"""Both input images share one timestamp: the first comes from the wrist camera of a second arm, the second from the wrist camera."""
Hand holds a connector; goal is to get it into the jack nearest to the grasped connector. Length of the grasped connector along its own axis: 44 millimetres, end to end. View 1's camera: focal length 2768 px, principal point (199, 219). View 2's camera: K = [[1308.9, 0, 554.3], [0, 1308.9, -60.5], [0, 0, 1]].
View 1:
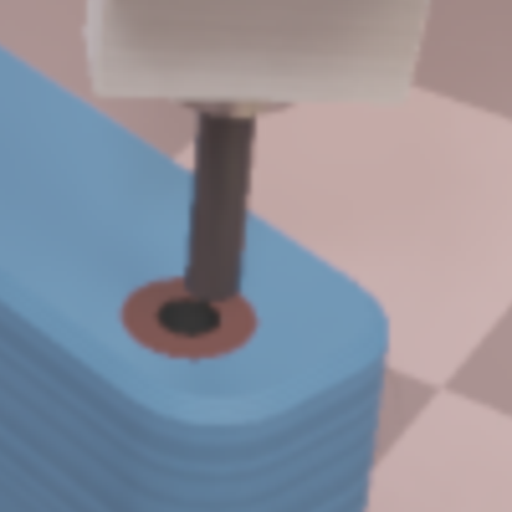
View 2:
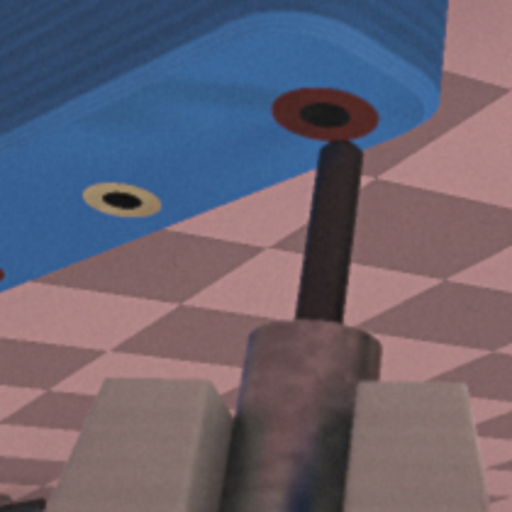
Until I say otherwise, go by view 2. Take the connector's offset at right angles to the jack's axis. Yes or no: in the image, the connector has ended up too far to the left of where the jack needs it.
No
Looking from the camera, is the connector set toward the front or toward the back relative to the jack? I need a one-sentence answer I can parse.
It is set toward the front.
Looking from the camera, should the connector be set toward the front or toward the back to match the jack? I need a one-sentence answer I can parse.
It should be set toward the back.
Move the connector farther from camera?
Yes
